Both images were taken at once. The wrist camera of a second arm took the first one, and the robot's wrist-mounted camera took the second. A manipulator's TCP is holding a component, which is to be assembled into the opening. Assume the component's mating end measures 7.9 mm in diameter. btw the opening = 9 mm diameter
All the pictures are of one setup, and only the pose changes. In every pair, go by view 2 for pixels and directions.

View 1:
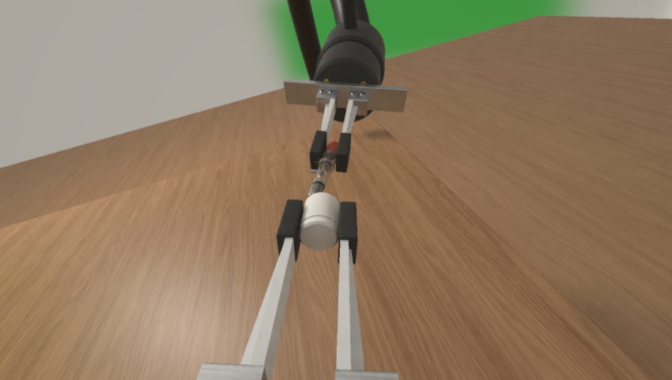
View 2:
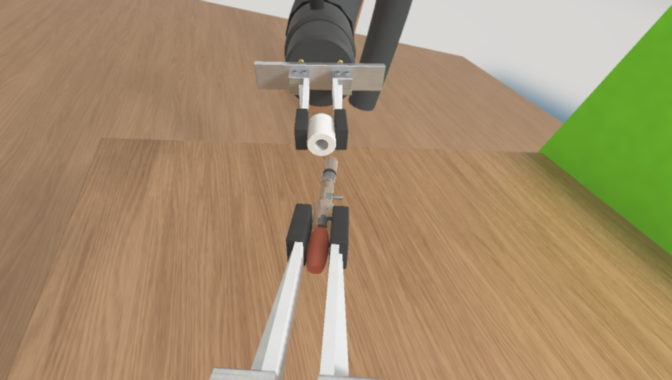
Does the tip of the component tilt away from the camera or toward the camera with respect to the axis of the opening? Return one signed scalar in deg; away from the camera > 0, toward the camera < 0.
0

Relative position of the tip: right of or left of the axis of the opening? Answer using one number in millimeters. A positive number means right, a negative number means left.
6.0
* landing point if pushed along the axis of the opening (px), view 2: (330, 150)

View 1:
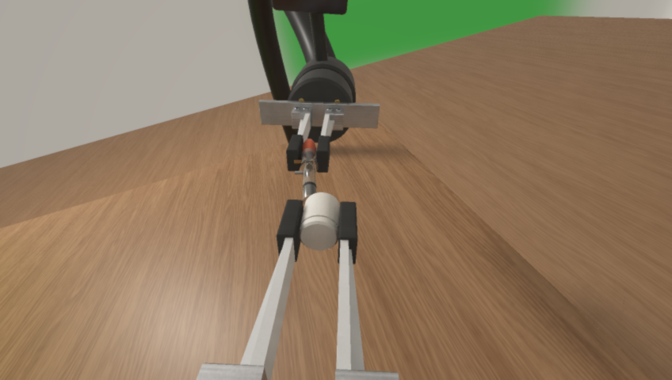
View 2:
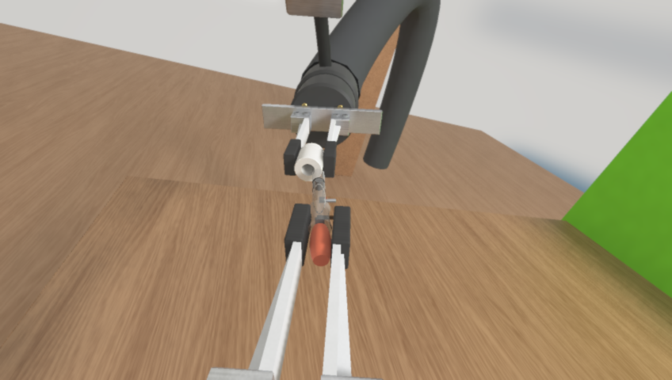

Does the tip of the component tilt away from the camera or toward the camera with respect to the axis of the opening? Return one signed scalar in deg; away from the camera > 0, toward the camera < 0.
2

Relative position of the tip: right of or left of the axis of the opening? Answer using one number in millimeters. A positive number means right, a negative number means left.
7.0
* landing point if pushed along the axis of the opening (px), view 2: (318, 170)

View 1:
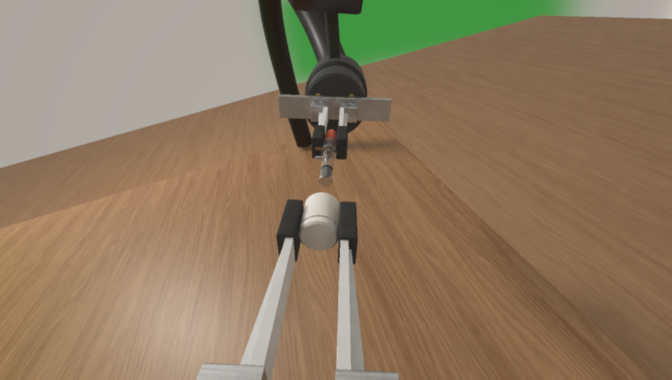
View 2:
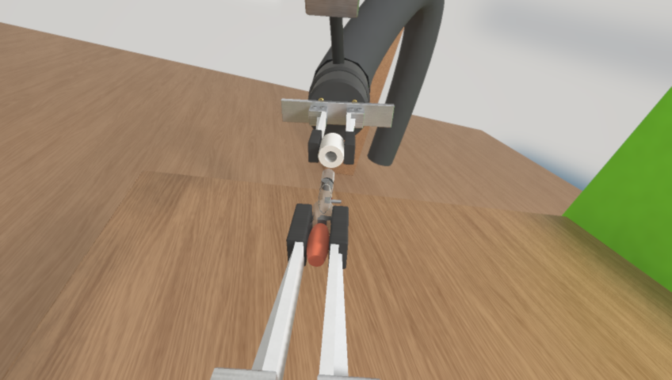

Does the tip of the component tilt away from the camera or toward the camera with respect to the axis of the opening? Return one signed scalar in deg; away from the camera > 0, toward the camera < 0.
0

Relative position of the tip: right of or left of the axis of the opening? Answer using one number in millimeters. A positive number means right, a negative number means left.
0.0
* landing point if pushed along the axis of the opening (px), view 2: (330, 156)

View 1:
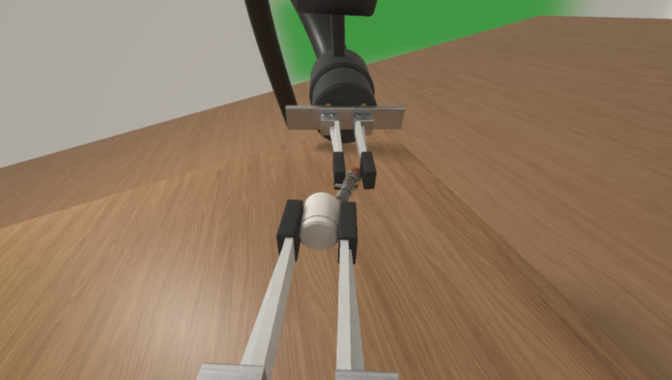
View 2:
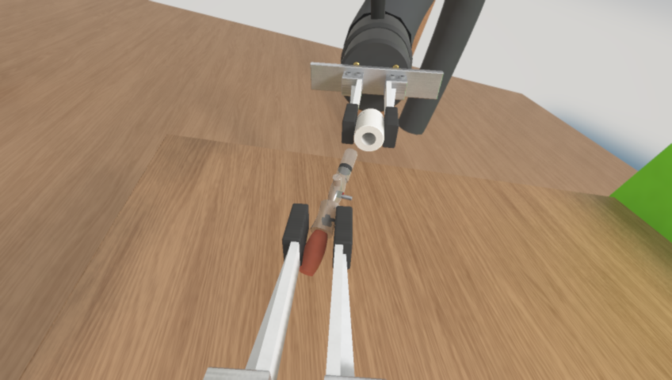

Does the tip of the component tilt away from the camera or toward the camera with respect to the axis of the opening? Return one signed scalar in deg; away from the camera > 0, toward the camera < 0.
-17

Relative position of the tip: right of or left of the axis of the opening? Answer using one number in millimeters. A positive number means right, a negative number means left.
-9.3
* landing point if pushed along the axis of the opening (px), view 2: (352, 143)

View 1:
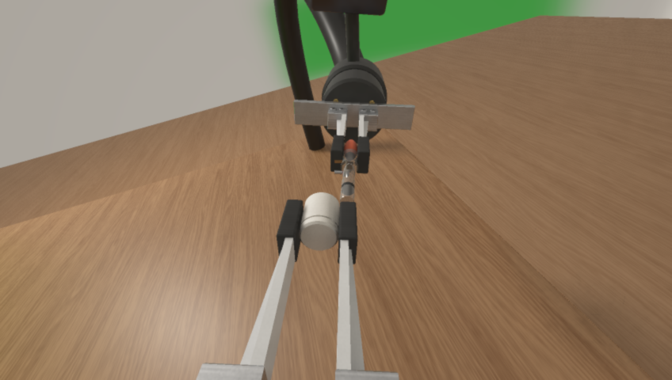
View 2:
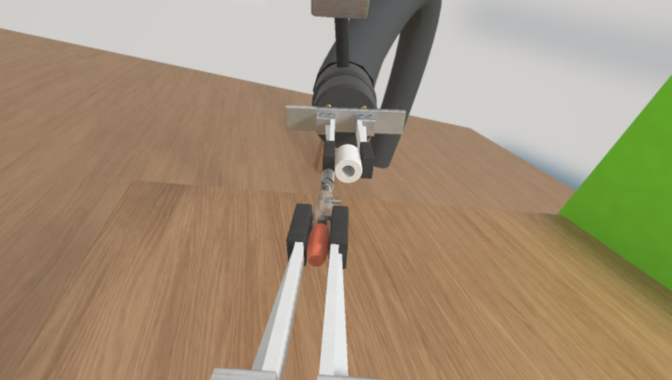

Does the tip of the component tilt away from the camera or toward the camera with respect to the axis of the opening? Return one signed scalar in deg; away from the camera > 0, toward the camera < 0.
0

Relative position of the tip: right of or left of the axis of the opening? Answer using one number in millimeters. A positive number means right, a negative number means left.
-13.0
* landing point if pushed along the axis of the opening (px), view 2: (328, 170)

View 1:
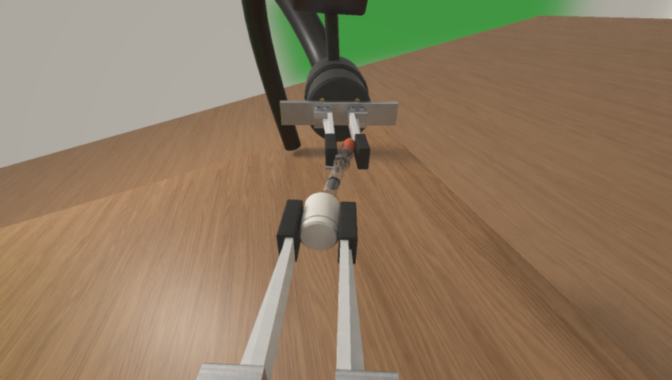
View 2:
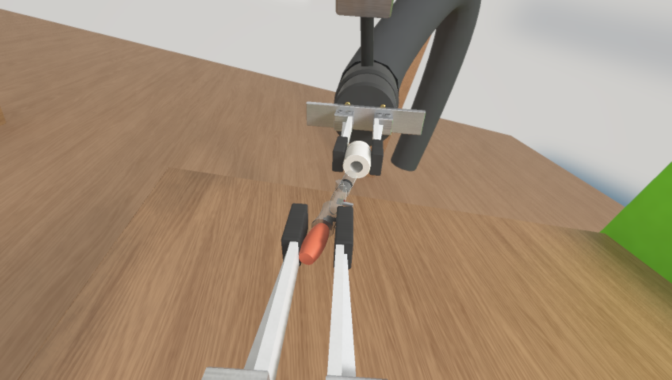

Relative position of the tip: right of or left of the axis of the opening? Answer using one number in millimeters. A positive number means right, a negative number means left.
-2.6
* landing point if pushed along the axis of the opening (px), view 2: (352, 167)
